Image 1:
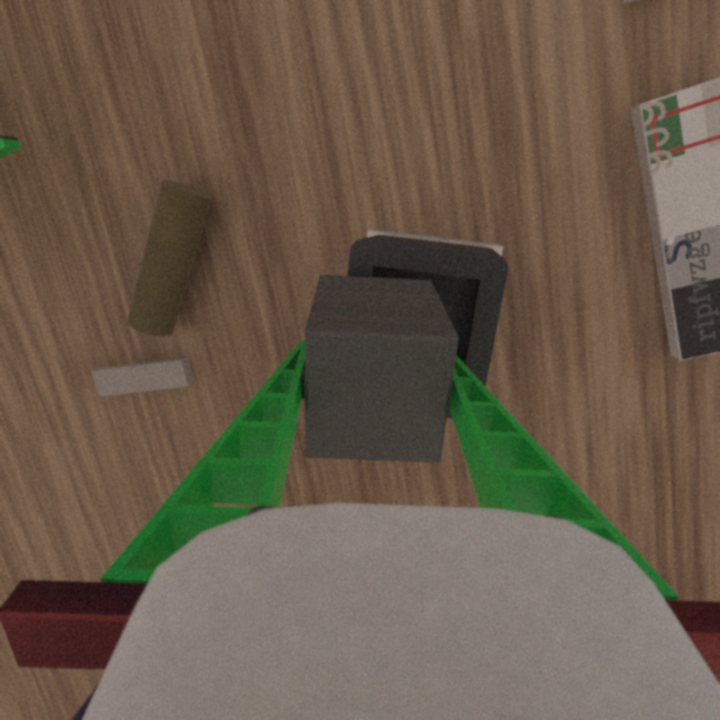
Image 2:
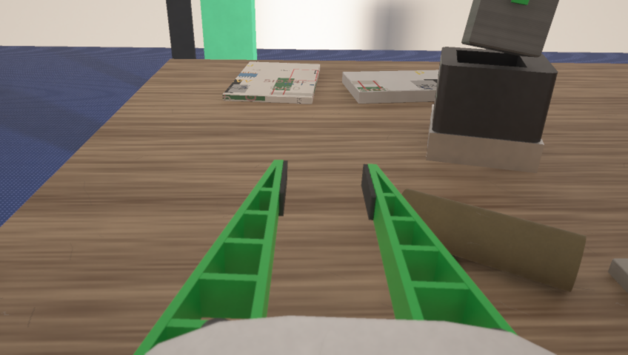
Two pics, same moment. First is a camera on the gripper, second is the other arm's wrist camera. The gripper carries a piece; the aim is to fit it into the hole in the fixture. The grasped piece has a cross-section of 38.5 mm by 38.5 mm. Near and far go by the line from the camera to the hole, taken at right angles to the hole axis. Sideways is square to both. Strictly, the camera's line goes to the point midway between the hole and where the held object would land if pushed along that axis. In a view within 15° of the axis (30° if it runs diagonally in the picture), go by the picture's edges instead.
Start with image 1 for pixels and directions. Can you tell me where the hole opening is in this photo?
(418, 324)
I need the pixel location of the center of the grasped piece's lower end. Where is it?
(372, 328)
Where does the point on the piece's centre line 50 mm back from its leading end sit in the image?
(376, 395)
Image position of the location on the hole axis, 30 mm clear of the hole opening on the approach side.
(411, 344)
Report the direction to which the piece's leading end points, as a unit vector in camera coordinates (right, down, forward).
[-0.01, -0.42, 0.91]
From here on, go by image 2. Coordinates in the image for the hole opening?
(489, 58)
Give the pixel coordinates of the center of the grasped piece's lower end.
(497, 50)
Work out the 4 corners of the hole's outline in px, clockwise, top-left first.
(456, 49), (518, 53), (527, 67), (457, 62)
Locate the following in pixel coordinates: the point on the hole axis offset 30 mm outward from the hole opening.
(498, 7)
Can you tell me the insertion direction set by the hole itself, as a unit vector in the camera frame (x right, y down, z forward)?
[-0.02, 0.89, 0.45]
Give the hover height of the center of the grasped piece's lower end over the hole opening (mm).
8 mm
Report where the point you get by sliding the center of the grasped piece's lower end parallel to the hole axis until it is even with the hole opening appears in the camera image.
(494, 64)
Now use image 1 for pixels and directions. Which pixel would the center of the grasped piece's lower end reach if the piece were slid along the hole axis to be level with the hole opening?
(375, 323)
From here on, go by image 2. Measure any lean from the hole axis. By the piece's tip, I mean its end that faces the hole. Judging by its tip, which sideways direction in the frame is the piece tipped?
Left
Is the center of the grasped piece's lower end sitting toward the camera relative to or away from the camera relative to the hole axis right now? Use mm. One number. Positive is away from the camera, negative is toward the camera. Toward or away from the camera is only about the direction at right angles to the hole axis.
-16
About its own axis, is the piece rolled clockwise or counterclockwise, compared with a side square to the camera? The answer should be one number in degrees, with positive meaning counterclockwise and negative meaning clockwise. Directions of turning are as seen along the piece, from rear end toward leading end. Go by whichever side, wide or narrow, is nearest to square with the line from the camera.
10
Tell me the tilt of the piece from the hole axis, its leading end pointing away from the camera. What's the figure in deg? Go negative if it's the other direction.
-12
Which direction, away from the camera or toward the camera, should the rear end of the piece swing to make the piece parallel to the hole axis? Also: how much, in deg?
Toward, 12°
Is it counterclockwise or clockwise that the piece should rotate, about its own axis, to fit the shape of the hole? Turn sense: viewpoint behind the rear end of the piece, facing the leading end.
Clockwise
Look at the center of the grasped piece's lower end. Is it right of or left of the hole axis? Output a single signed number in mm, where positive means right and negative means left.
4
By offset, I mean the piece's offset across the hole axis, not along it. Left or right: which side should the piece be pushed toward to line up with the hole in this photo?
left
